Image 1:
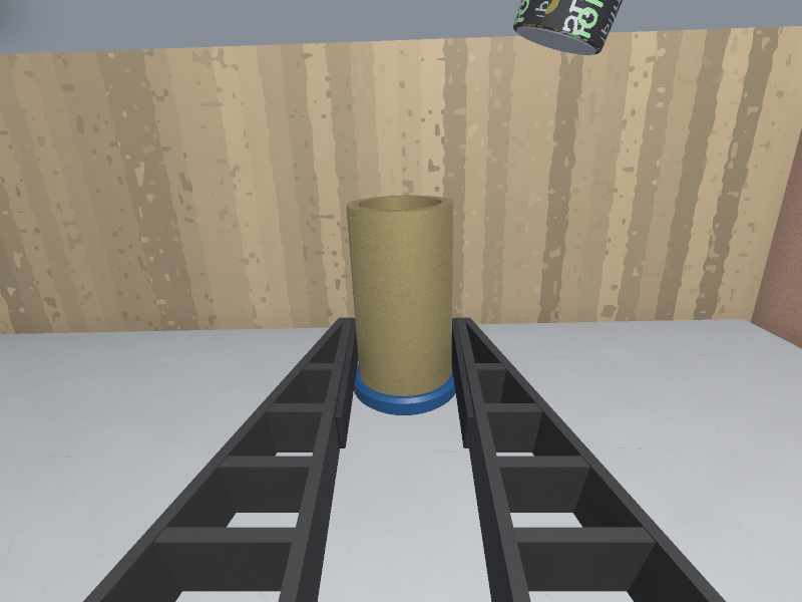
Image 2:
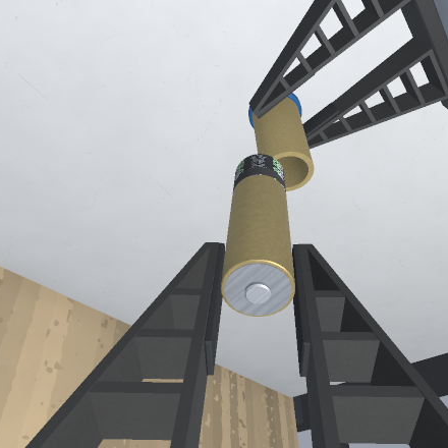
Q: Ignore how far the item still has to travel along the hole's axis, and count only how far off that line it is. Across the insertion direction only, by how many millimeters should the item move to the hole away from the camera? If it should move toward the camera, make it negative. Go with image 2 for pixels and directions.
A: +24.0 mm
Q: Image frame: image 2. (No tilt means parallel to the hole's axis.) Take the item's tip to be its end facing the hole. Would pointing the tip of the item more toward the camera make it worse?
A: No
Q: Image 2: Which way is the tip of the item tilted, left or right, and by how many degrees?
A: Right, 3.0 degrees
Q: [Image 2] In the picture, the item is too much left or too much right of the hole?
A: Too much left
